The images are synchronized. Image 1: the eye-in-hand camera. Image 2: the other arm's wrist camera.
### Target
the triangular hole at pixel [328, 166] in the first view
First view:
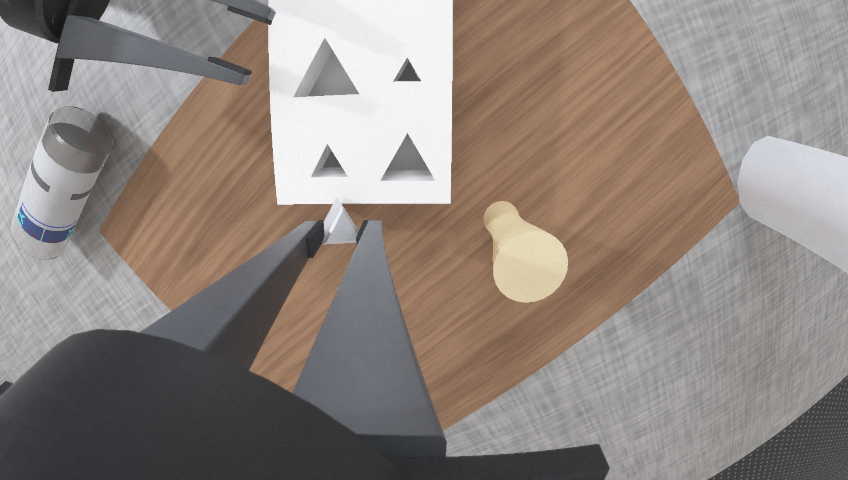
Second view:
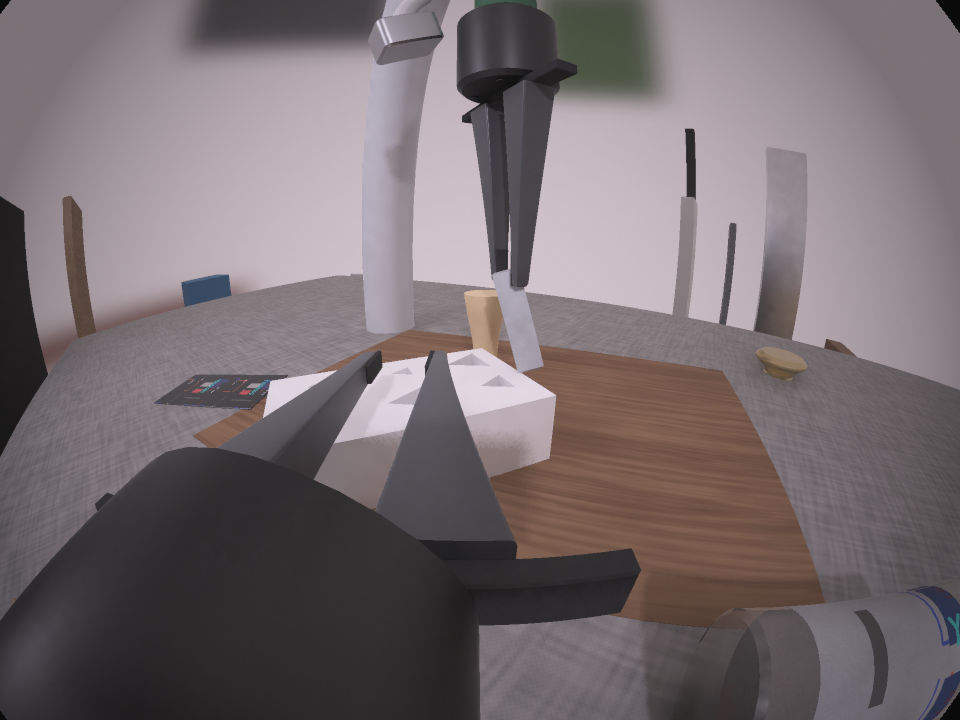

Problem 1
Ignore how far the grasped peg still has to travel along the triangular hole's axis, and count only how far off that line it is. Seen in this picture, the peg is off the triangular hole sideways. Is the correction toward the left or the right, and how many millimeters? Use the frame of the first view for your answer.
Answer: Toward the left, 4.2 mm

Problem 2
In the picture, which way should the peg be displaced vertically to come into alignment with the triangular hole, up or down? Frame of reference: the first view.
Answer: Up

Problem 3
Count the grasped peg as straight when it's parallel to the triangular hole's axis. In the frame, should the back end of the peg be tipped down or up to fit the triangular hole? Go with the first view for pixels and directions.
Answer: down

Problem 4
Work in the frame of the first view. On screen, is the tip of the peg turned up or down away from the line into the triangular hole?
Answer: down

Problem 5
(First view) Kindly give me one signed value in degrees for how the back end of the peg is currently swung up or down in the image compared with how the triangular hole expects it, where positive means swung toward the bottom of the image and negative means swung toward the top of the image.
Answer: -11°

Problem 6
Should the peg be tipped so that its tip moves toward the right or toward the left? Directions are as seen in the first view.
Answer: Its tip should move toward the right.
